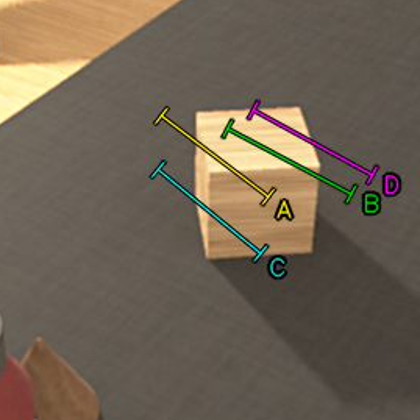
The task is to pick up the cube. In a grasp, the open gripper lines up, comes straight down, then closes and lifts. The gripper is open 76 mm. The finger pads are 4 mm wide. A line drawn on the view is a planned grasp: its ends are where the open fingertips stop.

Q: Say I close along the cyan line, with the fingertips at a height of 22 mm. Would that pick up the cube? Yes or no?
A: No
